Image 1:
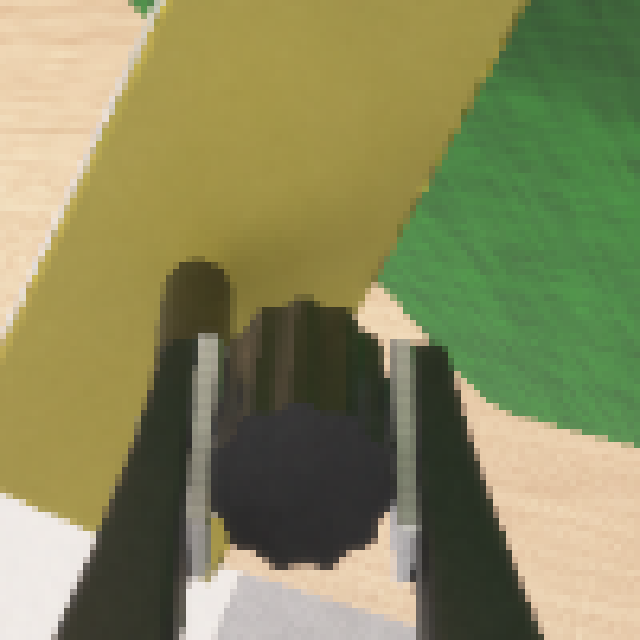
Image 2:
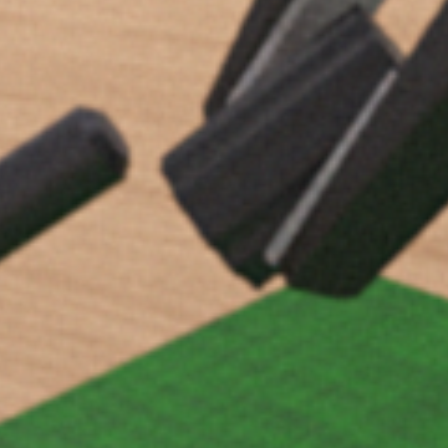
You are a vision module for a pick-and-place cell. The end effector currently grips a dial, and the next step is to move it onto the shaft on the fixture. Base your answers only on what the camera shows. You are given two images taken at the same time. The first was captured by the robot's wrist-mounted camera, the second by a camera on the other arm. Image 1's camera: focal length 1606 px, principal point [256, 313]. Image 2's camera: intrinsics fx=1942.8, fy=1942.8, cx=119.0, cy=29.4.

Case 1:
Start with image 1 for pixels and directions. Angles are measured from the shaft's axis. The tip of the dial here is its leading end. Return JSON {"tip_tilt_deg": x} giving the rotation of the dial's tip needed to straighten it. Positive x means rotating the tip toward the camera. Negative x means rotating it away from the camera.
{"tip_tilt_deg": -3}
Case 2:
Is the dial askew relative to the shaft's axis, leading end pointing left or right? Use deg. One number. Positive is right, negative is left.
+4
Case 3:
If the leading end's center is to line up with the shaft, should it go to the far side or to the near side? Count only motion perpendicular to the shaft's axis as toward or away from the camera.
Far side
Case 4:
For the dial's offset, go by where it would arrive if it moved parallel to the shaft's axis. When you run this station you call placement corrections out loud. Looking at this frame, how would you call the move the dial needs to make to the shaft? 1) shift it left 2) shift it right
1
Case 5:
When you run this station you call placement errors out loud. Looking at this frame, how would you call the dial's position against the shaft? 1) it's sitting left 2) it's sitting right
2
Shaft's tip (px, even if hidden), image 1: [189, 417]
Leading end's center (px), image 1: [305, 373]
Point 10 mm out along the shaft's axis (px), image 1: [186, 457]
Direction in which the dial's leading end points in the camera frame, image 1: [0.05, -0.37, 0.93]
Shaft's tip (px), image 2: [114, 133]
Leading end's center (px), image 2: [210, 223]
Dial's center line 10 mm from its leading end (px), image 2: [294, 158]
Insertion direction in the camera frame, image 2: [-0.81, 0.55, 0.18]
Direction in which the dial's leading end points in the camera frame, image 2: [-0.77, 0.62, 0.17]
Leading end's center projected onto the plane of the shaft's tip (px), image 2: [177, 245]
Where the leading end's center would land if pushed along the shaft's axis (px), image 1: [303, 359]
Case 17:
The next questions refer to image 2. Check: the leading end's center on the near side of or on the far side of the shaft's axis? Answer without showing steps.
Near side
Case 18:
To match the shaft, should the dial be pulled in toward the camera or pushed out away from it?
Pushed out
